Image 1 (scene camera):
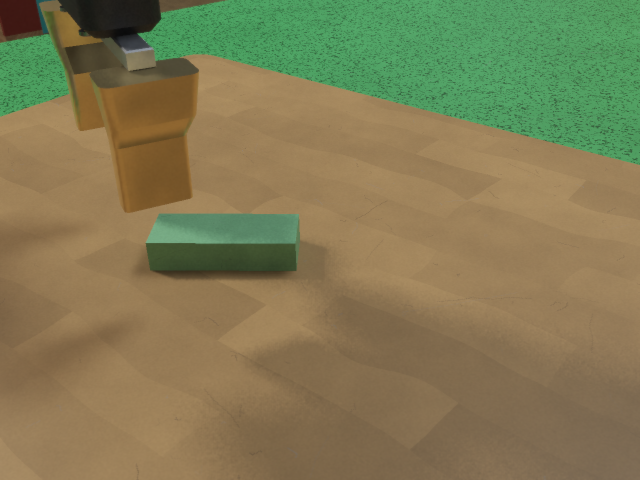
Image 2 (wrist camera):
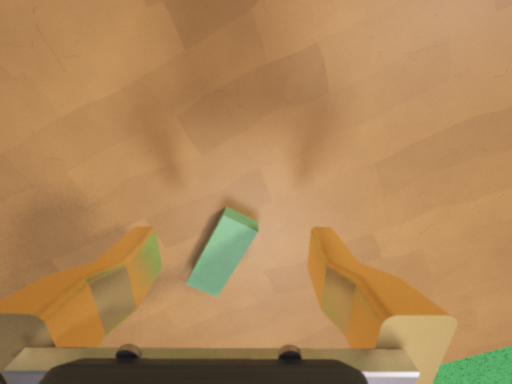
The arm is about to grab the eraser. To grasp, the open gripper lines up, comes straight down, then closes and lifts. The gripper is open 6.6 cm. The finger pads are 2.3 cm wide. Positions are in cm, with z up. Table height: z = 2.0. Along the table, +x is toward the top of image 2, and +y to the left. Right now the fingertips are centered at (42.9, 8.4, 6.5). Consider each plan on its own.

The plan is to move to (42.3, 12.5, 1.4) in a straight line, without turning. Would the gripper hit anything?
Yes

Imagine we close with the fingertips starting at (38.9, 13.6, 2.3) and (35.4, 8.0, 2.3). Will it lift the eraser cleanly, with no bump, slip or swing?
Yes

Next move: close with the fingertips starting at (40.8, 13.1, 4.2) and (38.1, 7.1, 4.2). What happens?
The fingers miss it, and close on air.
